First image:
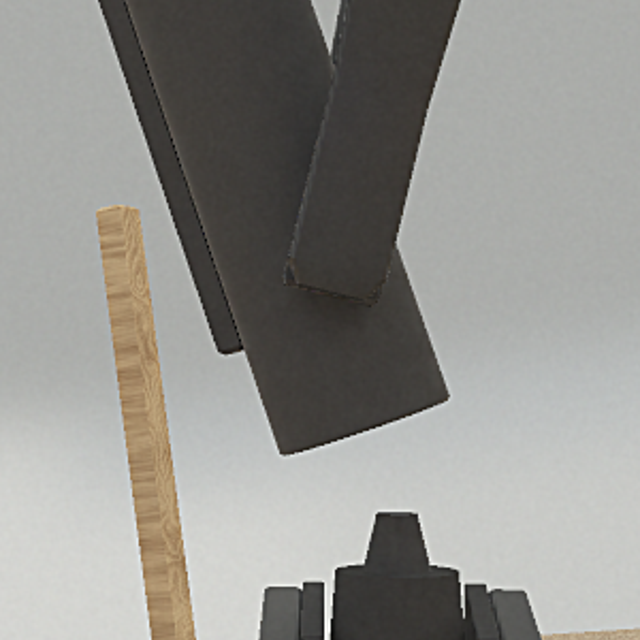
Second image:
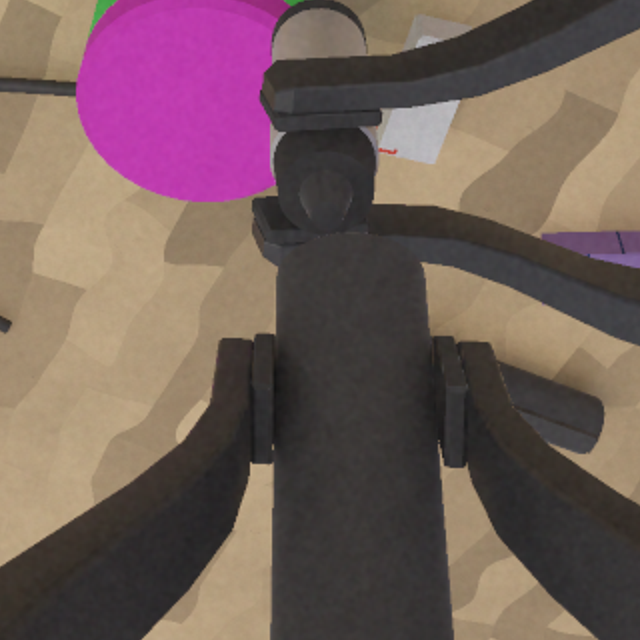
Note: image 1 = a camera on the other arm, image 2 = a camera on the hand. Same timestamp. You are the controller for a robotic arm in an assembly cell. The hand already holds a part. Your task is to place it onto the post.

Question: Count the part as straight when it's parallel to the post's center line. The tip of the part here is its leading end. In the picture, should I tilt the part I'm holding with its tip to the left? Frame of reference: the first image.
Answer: Yes

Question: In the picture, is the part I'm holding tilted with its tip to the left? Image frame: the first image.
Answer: No

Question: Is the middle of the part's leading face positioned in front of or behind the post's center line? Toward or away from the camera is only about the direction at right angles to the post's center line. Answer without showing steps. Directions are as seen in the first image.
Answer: in front

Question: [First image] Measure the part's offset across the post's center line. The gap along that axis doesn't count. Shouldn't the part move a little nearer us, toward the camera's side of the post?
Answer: No
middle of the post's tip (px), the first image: (396, 513)
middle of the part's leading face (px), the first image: (365, 427)
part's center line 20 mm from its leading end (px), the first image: (299, 237)
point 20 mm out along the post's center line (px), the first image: (396, 313)
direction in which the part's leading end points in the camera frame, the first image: [0.32, 0.94, -0.07]
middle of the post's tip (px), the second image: (327, 216)
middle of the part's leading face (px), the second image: (350, 277)
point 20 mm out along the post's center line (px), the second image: (331, 309)
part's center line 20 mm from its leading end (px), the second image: (355, 424)
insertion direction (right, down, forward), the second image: [0.03, -0.44, 0.90]
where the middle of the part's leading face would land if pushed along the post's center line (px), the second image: (347, 239)
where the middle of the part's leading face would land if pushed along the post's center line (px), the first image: (365, 515)
